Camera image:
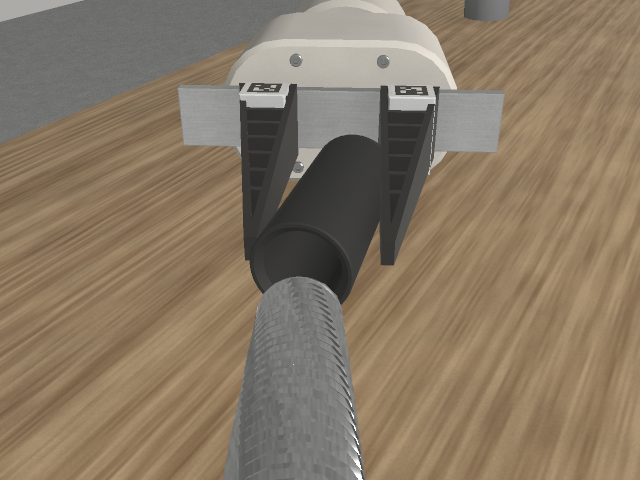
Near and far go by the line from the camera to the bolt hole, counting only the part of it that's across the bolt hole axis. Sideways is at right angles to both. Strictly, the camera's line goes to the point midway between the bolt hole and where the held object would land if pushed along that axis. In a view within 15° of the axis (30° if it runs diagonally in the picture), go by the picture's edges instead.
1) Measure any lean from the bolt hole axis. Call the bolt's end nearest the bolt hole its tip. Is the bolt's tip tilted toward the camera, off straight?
No.

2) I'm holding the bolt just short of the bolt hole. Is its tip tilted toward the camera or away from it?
Away from the camera.

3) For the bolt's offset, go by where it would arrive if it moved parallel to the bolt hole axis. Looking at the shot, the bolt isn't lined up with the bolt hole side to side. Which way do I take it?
Left

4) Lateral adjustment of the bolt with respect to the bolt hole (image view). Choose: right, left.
Left

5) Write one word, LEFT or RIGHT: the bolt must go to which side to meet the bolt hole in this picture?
LEFT

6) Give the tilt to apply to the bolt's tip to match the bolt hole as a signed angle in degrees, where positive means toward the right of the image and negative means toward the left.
+9°

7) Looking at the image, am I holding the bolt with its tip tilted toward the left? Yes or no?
Yes
